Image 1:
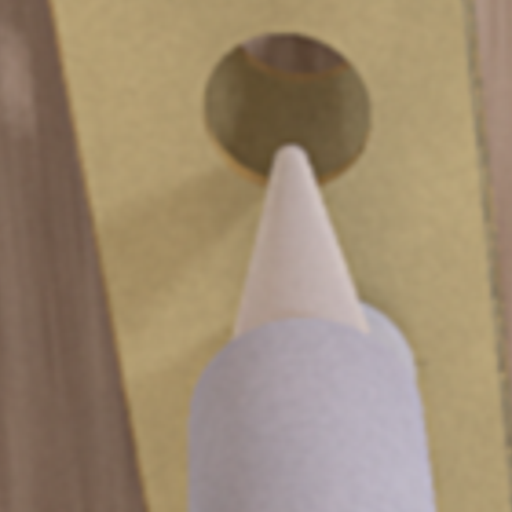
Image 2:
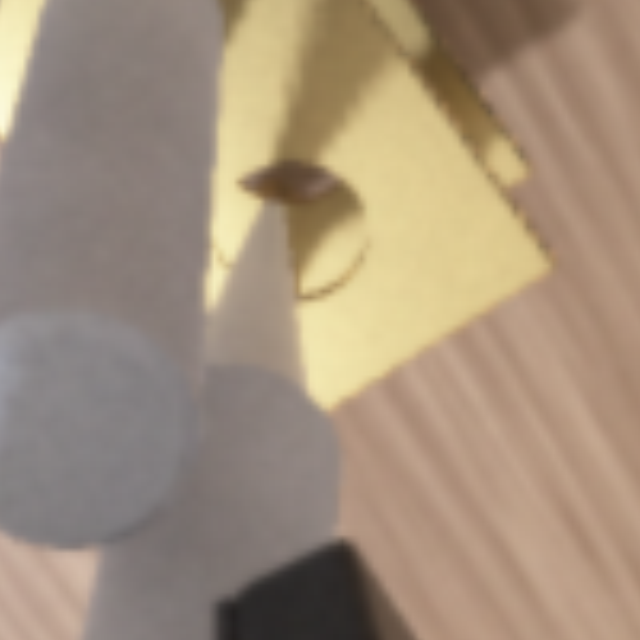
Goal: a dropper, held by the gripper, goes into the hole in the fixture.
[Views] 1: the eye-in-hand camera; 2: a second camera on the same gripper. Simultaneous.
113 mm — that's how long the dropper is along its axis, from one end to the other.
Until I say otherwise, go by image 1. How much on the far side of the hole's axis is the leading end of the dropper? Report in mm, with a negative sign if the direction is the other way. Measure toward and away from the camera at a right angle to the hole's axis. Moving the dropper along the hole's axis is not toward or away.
2.9

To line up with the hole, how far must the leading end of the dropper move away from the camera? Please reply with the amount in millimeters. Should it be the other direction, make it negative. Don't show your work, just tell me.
-2.9

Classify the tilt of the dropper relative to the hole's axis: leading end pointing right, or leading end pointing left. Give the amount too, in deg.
Left, 4.0°

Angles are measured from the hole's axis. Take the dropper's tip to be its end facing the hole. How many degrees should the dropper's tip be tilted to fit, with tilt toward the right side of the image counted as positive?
4.0°
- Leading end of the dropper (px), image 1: (290, 159)
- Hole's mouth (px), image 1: (287, 113)
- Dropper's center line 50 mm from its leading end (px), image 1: (310, 491)
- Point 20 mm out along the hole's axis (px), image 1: (274, 225)
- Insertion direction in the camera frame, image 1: [-0.06, -0.58, 0.81]
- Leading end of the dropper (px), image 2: (270, 214)
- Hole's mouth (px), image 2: (291, 233)
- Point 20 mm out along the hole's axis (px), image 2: (292, 333)
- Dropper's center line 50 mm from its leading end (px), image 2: (222, 526)
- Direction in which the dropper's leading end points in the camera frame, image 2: [-0.01, -0.59, 0.81]
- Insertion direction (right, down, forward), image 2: [-0.07, -0.56, 0.82]
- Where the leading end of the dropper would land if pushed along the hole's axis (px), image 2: (270, 205)
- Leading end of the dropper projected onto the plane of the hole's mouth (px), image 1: (291, 150)

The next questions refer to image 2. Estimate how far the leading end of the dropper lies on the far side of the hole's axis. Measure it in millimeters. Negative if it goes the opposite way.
-2.5

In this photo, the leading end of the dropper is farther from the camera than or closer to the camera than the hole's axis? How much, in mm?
Closer, 2.5 mm
